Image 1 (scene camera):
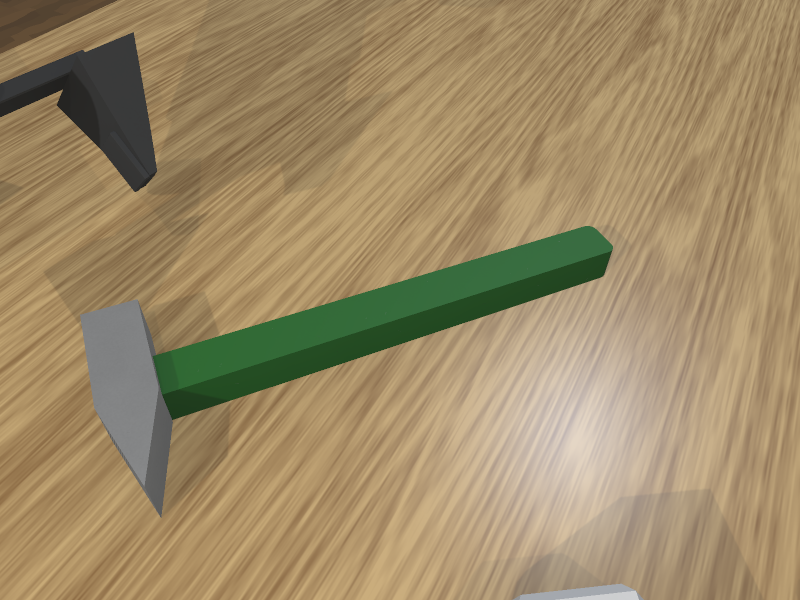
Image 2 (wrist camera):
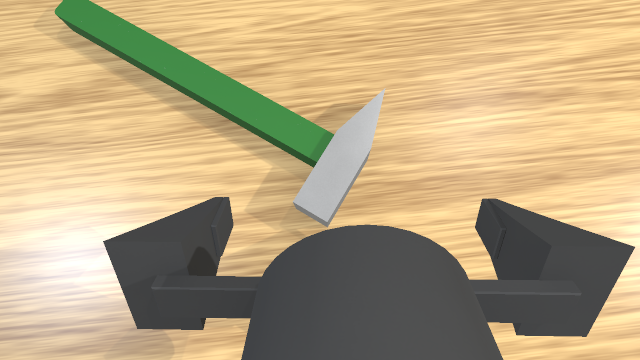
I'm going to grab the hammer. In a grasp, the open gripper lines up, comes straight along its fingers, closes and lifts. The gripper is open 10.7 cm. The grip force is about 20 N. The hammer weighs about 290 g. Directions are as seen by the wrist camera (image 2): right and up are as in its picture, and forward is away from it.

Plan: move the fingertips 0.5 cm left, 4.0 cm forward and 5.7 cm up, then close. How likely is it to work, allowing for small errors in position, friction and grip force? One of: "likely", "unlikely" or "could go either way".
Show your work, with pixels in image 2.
Open fingertips: (240, 101) and (437, 100)
Their height above the table: 3.4 cm
Way in: clear.
Between the pads: nothing. They close 0.9 cm short of it.
Answer: unlikely

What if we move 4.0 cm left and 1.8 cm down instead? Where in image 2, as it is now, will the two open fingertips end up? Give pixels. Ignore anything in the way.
(140, 252) and (384, 255)

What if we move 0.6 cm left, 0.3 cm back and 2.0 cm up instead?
(216, 164) and (466, 165)
